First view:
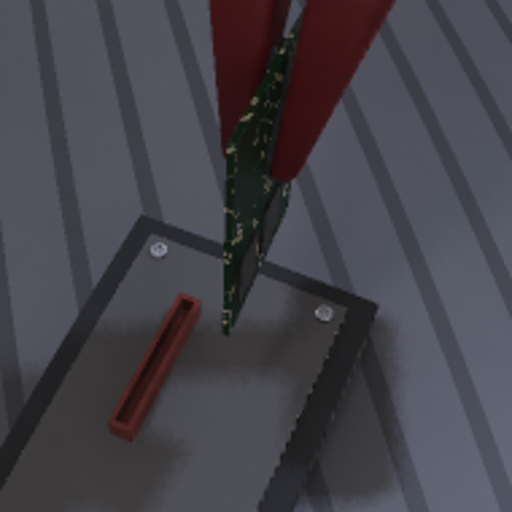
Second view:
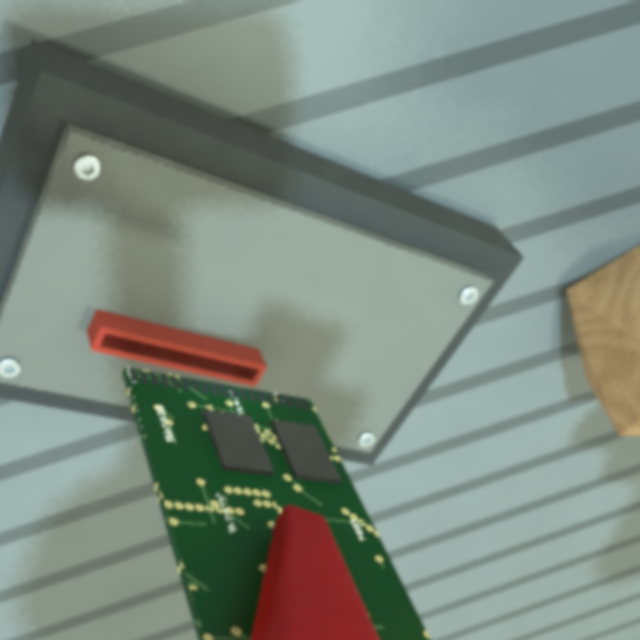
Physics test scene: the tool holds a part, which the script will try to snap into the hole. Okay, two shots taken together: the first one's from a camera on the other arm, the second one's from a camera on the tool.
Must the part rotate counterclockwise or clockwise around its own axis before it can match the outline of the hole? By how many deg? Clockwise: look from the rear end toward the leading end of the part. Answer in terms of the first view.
3° clockwise
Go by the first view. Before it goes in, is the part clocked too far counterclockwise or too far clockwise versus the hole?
counterclockwise
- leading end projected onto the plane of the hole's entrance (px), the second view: (173, 267)
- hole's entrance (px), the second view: (183, 358)
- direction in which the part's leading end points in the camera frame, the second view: [-0.30, -0.68, 0.67]
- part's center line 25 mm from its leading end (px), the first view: (261, 202)
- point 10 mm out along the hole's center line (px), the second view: (192, 384)
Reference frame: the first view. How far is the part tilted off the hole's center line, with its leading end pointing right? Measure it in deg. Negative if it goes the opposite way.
0
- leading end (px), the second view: (221, 386)
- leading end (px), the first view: (256, 268)
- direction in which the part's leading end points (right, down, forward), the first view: [-0.04, 0.41, 0.91]
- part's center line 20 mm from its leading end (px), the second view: (250, 459)
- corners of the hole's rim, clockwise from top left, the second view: (105, 333), (259, 369), (253, 381), (99, 346)
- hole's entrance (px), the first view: (155, 359)
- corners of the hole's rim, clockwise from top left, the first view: (182, 297), (194, 302), (127, 425), (114, 419)
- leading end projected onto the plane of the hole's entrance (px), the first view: (250, 352)
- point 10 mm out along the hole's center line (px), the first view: (153, 341)
